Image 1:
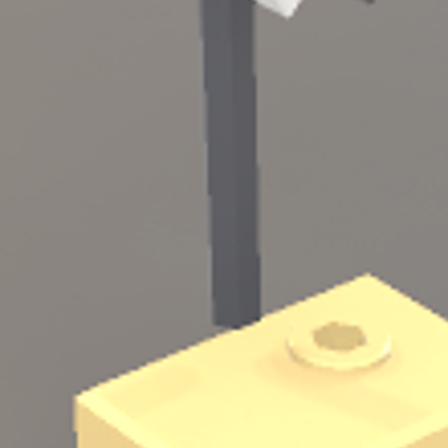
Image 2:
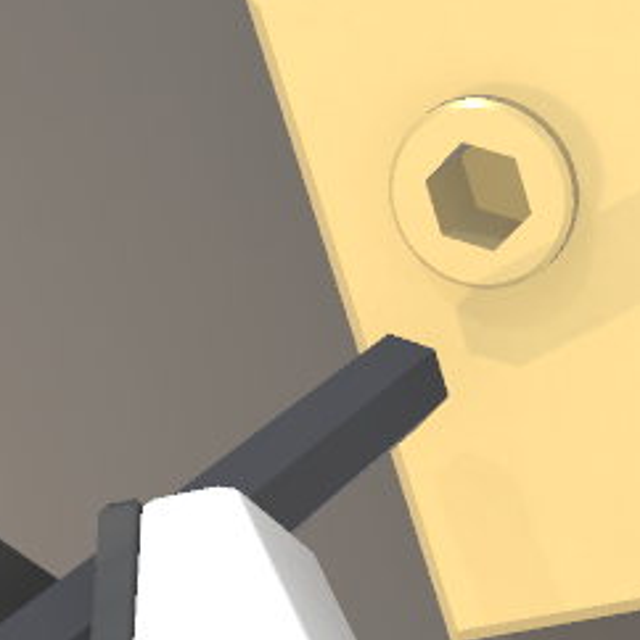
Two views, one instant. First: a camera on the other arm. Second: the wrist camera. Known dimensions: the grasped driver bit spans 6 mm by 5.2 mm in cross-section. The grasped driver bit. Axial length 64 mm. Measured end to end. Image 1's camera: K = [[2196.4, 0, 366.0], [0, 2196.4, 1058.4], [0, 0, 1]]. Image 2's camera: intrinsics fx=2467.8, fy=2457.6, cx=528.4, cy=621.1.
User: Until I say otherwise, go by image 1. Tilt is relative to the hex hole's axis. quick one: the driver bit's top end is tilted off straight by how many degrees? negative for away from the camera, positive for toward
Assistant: -2°
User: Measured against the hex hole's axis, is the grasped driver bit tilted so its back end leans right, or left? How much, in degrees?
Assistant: Left, 2°
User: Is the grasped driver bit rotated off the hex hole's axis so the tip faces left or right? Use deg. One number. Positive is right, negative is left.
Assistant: +2
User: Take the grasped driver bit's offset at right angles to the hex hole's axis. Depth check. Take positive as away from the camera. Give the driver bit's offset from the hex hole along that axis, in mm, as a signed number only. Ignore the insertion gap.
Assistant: -1
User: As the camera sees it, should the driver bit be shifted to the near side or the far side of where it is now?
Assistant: the far side
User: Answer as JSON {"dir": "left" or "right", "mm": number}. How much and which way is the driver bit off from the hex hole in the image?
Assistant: {"dir": "left", "mm": 11}
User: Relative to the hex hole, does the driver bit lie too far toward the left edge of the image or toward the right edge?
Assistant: It lies too far toward the left edge.
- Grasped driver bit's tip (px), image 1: (235, 318)
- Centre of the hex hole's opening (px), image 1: (339, 337)
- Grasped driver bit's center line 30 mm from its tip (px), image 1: (226, 34)
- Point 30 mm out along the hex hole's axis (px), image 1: (350, 63)
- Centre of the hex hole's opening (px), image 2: (478, 197)
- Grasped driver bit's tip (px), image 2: (405, 379)
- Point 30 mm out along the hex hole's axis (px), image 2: (295, 335)
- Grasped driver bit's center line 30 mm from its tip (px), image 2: (182, 558)
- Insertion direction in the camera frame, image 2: [0.27, -0.37, 0.89]
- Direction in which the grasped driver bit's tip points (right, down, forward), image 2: [0.32, -0.38, 0.87]
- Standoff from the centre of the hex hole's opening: 2 mm
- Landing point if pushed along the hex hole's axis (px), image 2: (417, 368)
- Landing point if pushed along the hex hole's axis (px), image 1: (235, 337)
